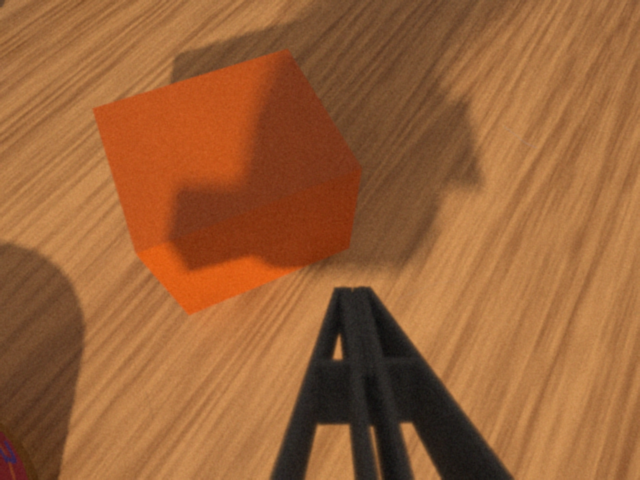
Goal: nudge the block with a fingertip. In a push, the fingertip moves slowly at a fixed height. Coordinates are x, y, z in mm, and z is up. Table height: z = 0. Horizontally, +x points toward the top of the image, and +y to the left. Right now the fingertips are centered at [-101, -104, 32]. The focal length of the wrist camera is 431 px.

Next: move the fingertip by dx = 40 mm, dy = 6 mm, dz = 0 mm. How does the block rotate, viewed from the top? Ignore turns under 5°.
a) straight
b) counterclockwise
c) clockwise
b

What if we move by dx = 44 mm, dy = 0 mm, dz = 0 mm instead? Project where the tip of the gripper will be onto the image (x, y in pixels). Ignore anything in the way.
[346, 168]
